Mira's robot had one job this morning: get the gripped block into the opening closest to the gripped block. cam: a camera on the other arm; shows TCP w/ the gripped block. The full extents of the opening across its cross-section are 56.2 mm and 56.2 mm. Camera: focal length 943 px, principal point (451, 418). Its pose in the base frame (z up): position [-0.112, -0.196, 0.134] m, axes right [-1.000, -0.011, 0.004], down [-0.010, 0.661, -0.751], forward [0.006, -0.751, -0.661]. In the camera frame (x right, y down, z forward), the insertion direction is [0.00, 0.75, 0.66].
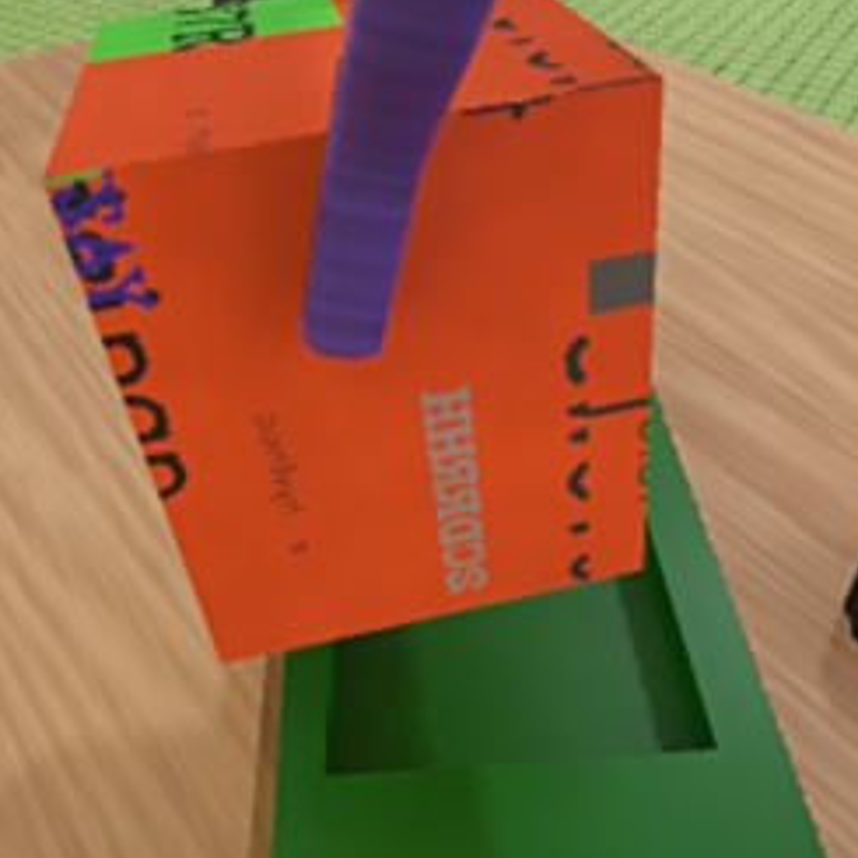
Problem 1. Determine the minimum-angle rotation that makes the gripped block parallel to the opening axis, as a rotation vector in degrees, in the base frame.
[-4, -5, 0]

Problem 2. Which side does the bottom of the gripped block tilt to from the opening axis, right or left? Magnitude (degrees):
Right, 5°

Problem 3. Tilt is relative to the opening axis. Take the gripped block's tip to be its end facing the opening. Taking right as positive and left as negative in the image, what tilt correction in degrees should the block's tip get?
-5°

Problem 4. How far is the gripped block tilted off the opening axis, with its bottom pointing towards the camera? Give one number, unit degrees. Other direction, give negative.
4

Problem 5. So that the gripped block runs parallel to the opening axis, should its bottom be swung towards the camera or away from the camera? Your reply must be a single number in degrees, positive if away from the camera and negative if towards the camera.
4

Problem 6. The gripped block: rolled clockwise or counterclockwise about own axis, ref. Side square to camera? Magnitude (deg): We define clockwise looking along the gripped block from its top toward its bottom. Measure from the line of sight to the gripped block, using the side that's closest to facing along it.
Counterclockwise, 4°

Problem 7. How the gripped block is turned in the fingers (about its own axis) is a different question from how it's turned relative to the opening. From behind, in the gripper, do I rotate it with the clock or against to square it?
with

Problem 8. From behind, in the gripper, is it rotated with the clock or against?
against

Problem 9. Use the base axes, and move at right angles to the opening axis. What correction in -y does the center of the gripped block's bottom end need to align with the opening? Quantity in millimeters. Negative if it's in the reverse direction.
-1.8

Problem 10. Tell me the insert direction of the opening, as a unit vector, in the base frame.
[0.00, 0.00, -1.00]

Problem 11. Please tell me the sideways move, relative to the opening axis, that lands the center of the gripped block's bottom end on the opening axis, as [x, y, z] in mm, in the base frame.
[-15.6, 1.8, 0.0]

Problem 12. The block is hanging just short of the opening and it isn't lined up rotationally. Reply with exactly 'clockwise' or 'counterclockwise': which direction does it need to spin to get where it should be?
clockwise

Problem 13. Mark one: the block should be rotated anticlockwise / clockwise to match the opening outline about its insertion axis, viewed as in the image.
clockwise

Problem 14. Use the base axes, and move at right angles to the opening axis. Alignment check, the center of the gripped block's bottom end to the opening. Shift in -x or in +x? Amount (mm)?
-x, 15.6 mm

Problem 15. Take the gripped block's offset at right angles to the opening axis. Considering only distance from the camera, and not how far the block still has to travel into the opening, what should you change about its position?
Move it closer to the camera
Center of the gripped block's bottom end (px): (401, 481)
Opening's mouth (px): (501, 603)
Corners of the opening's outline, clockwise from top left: (332, 489), (632, 474), (718, 749), (324, 776)
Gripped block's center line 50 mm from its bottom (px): (348, 153)
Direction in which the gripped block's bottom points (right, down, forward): [0.09, 0.80, 0.60]
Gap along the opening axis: 26.2 mm
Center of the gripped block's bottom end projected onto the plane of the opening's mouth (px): (406, 593)
